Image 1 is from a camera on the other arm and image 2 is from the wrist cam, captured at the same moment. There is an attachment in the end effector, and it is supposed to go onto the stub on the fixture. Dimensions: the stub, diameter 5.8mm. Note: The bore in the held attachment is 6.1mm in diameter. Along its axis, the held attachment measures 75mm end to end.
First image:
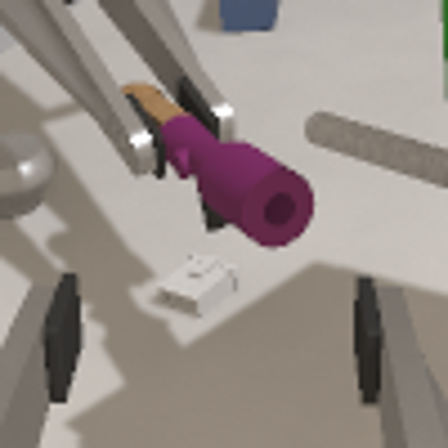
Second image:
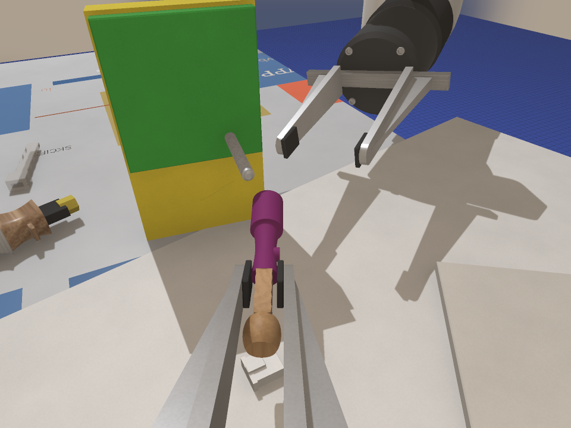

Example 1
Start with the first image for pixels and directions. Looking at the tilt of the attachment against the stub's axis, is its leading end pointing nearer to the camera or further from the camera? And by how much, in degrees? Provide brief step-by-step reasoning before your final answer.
Leading end at (279, 210)
50 mm back along its center line: (172, 134)
If it were straight, that would be at (105, 140)
The difference has a component of 53.2 px further from the camera
At about 3.59 px/mm, that's 53.2 / 3.59 = 14.8 mm
Its back end leans asin(14.8 / 50) = 17° that way, so its leading end points nearer to the camera
=> Nearer, 17°

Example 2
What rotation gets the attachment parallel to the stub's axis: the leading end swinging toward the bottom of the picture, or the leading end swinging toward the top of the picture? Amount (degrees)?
Up, 7°
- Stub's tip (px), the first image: (311, 125)
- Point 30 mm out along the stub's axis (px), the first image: (194, 88)
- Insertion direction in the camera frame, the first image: [0.70, 0.24, -0.67]
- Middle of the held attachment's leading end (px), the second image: (267, 201)
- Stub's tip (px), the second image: (249, 176)
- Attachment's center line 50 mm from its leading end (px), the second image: (264, 287)
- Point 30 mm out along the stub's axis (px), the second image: (267, 215)
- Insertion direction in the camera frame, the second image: [-0.31, -0.56, 0.77]
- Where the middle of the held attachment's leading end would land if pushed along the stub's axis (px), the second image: (266, 198)
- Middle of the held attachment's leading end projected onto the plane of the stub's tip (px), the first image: (289, 213)

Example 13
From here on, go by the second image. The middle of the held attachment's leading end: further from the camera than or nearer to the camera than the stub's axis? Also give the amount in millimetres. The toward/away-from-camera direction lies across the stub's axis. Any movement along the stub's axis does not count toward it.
Further, 15.4 mm

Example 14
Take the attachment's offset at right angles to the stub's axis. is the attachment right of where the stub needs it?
yes

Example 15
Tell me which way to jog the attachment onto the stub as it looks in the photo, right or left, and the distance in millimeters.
Left, 2.6 millimeters
